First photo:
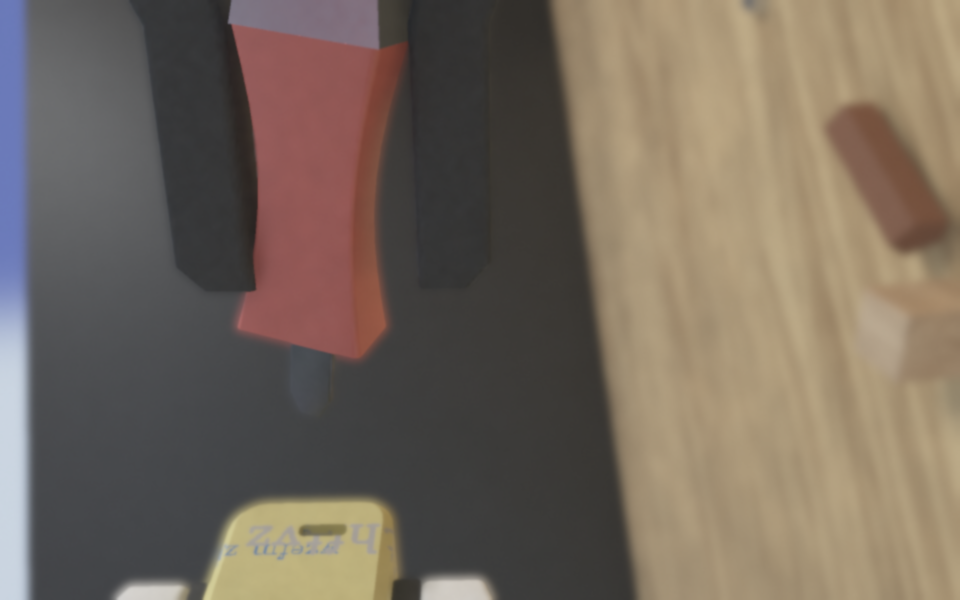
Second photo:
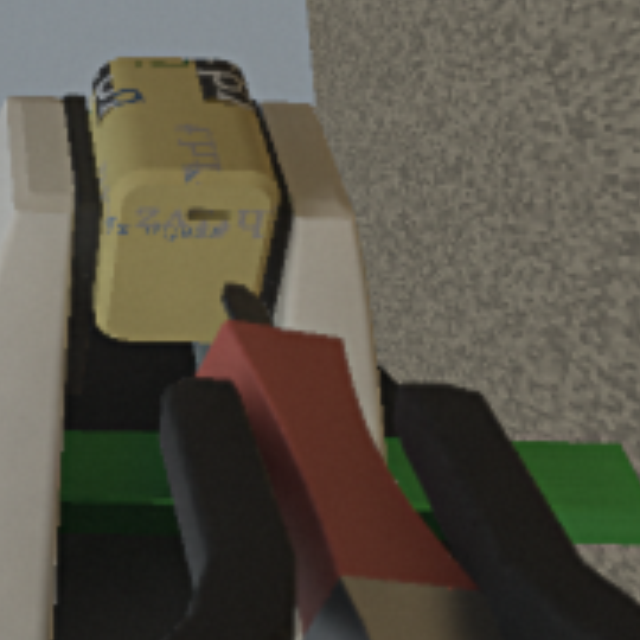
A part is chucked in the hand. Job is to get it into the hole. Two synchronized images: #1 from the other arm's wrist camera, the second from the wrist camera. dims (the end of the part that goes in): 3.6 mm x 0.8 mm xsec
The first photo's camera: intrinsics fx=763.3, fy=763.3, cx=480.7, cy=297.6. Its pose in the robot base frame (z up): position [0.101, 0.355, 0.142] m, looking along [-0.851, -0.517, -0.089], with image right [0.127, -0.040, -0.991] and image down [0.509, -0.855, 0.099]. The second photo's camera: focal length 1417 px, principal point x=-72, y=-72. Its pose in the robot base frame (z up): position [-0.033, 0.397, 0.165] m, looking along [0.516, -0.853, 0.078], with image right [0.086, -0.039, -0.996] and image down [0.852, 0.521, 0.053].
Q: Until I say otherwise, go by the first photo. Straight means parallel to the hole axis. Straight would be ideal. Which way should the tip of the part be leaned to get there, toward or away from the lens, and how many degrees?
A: Away from the lens, 2°
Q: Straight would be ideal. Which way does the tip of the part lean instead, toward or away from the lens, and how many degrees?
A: Toward the lens, 2°
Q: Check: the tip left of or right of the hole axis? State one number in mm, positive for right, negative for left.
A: 0.5
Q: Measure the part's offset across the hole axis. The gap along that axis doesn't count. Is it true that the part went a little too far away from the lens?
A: Yes
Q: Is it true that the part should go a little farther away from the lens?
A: No
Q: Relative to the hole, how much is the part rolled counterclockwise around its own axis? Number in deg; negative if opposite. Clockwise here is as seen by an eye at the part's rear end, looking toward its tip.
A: -16
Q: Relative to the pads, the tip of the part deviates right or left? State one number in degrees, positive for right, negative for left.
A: -8
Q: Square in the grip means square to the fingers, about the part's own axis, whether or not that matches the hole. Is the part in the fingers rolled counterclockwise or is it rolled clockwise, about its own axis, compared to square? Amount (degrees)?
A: clockwise, 16 degrees
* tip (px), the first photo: x=310, y=414
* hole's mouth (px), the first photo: x=322, y=530
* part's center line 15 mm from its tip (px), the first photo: x=316, y=244
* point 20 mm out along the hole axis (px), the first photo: x=291, y=335
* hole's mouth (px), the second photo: x=210, y=214
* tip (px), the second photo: x=234, y=285
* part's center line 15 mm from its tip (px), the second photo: x=303, y=430
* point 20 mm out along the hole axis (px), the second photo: x=254, y=401
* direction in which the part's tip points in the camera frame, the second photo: [-0.13, -0.45, 0.88]
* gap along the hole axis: 10.7 mm
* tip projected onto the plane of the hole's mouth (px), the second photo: x=212, y=193
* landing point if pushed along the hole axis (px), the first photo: x=325, y=508
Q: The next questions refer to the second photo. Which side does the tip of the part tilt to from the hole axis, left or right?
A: left
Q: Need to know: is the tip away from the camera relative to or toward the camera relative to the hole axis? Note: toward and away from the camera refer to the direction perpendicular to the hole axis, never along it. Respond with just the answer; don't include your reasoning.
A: toward
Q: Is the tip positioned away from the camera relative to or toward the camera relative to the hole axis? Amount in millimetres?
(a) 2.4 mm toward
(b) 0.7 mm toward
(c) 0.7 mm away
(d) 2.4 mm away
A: a
